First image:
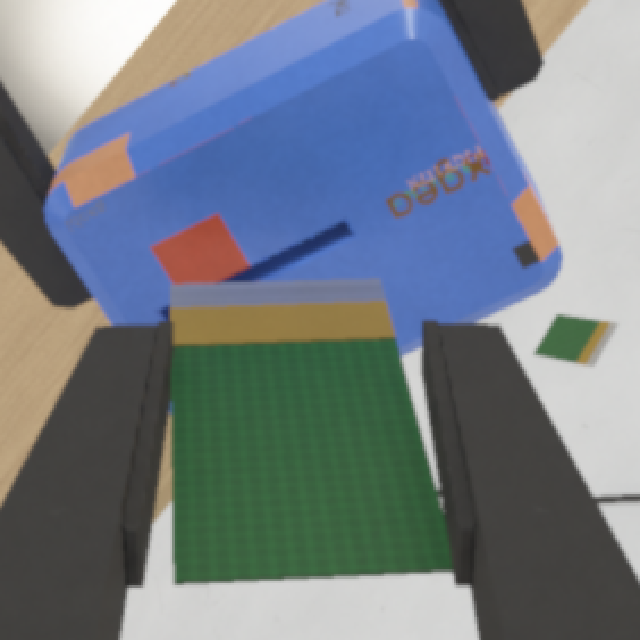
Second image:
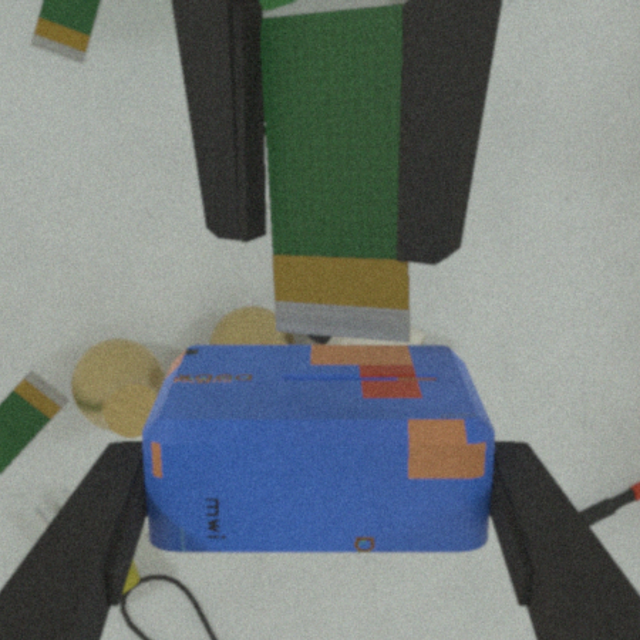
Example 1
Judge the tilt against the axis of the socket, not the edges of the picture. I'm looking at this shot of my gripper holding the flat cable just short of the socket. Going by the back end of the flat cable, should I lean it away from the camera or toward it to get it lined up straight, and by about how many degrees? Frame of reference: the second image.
Toward the camera, 4°

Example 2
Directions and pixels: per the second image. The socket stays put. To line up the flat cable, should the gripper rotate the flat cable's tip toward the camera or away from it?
Rotate the tip 4° away from the camera.

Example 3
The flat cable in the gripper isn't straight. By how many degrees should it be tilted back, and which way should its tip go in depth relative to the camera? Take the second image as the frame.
4°, tip away from the camera

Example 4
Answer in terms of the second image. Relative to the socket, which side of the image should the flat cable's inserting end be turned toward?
Left

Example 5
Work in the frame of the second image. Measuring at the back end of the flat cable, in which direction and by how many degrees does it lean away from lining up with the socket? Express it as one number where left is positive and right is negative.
+3°

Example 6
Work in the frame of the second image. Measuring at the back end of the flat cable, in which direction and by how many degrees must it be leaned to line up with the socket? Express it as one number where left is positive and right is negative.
-3°

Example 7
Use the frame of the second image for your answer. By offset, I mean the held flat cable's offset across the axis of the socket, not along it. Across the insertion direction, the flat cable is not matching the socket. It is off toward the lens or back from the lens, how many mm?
Toward the lens, 0.9 mm.

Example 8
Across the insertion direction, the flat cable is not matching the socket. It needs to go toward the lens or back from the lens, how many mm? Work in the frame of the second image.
Back from the lens, 0.9 mm.

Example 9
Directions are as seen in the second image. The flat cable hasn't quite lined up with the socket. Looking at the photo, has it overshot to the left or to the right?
It has overshot to the left.
